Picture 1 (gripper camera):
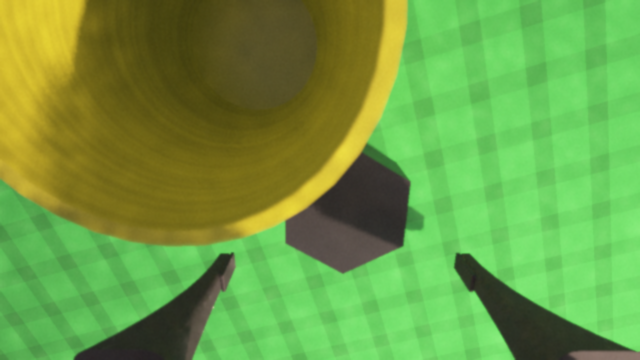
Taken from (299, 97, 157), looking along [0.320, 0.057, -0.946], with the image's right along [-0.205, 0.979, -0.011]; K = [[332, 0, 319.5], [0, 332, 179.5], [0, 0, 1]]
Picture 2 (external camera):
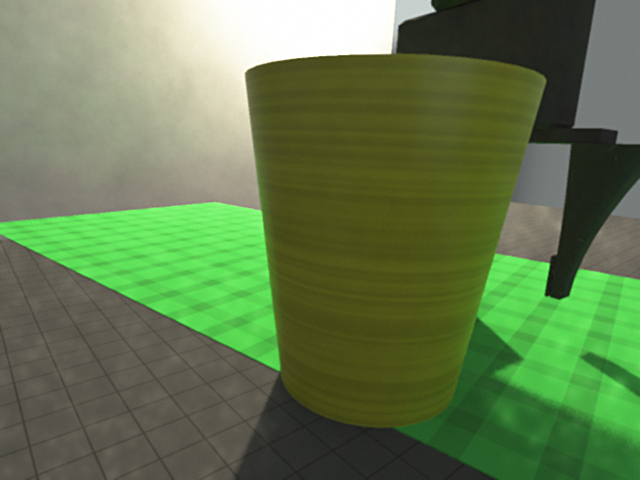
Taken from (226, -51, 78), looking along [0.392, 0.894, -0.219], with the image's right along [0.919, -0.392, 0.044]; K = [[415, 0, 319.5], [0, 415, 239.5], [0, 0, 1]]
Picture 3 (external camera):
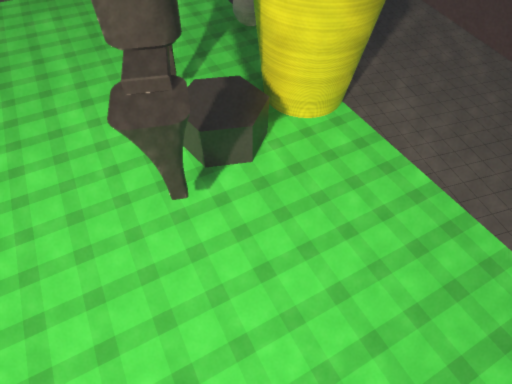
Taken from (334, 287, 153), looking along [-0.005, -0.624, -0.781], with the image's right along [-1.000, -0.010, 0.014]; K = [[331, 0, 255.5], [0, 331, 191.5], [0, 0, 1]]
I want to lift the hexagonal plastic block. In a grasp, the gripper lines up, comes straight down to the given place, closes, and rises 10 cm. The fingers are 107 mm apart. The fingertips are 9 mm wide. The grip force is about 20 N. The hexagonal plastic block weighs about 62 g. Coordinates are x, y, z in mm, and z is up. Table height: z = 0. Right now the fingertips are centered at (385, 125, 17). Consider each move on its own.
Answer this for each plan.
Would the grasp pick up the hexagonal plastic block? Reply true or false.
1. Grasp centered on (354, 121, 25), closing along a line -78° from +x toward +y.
true
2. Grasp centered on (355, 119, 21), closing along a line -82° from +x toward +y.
true
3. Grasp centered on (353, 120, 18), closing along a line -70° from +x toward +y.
true
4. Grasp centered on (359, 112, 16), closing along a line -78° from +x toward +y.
true
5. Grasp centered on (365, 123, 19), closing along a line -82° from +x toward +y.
true
